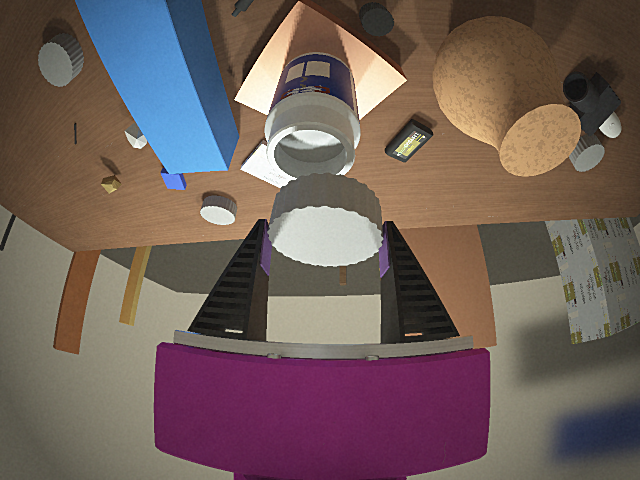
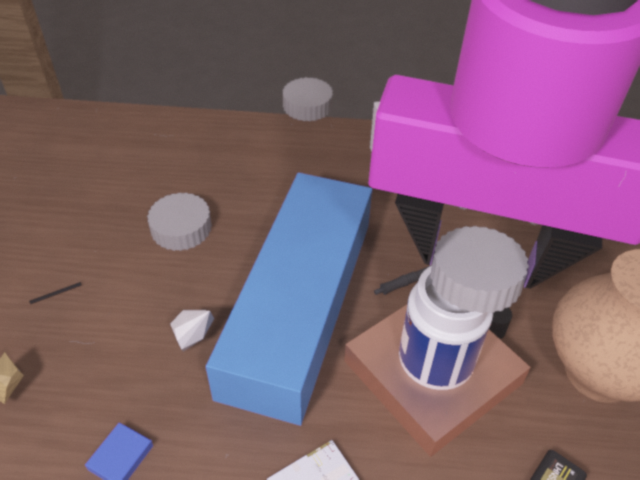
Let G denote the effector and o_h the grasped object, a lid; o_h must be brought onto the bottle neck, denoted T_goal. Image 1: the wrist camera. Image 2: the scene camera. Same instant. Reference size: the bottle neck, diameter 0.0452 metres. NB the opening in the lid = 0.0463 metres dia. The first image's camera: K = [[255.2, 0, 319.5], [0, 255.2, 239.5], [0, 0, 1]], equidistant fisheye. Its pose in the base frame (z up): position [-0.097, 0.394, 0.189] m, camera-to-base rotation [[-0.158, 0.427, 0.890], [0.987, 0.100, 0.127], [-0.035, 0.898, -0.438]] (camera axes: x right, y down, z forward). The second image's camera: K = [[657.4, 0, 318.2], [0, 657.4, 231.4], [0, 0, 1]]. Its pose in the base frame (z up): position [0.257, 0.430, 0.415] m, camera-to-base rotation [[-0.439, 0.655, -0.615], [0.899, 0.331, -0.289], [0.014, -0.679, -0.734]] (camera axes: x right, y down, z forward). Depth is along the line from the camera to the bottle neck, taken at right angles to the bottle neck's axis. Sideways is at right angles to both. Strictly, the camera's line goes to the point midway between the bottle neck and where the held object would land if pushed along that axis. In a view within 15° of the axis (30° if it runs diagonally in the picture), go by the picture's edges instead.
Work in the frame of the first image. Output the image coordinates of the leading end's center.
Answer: (327, 211)

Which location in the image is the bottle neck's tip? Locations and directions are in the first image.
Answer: (310, 157)

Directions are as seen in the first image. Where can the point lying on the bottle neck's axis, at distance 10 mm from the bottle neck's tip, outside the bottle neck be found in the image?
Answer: (309, 172)

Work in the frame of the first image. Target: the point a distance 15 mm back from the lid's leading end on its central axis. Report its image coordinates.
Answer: (325, 237)

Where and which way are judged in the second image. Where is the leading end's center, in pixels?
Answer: (475, 278)

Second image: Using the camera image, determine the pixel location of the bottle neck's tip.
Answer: (455, 288)

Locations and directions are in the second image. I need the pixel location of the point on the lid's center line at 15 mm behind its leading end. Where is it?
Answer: (480, 260)

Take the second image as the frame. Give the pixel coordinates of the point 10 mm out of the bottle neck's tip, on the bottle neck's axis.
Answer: (457, 278)

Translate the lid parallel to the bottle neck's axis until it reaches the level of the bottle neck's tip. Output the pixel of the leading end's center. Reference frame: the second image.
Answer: (467, 305)

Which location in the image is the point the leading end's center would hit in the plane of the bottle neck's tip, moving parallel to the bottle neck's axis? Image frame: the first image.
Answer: (328, 171)

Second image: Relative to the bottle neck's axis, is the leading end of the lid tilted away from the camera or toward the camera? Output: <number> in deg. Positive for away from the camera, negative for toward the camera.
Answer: -4

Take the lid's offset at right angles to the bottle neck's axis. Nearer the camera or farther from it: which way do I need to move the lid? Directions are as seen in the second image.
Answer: Farther from it.

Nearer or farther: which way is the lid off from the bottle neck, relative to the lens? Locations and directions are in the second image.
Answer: Nearer

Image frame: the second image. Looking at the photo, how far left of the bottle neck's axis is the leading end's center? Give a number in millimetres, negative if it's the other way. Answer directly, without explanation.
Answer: -9.8

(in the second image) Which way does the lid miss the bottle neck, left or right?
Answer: right

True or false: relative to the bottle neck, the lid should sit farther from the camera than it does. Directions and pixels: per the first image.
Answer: False

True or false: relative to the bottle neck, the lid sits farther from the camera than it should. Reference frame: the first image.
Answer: True
